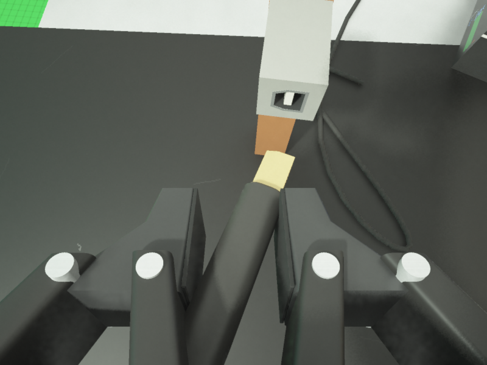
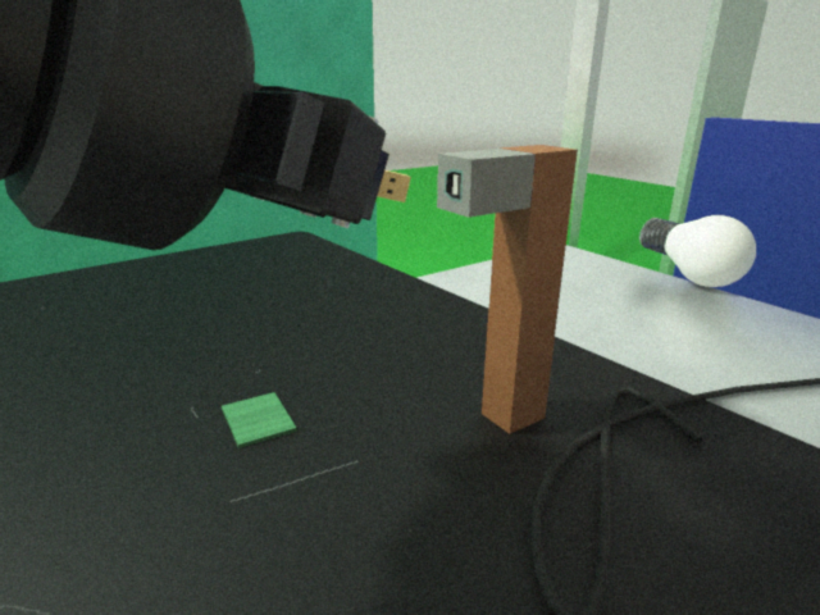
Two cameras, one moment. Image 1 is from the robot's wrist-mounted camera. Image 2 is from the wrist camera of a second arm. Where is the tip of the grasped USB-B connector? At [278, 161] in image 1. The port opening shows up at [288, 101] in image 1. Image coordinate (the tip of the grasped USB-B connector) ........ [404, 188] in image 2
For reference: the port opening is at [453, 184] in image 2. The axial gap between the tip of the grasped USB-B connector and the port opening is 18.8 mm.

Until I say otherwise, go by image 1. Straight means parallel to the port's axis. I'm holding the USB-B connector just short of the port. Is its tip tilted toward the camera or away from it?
Away from the camera.
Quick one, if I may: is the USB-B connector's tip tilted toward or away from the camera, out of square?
Away
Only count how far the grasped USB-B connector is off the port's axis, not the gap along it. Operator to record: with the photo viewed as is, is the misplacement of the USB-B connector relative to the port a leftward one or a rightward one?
Leftward
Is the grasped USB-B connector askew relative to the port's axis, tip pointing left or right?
Right
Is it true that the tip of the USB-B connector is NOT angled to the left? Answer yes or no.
yes
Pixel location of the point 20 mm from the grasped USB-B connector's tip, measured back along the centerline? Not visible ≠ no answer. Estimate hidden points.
[252, 225]
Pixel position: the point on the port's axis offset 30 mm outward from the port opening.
[278, 203]
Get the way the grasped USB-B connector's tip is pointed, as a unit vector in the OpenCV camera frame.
[0.36, -0.77, 0.53]
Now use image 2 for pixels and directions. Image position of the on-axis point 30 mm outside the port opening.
[375, 194]
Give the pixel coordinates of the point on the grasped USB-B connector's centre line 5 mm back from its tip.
[389, 184]
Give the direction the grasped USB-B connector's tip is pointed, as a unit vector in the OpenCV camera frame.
[0.91, 0.12, 0.40]
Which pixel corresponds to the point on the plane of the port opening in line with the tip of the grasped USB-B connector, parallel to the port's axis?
[451, 182]
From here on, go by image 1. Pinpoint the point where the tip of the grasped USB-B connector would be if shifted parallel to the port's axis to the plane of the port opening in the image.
[285, 99]
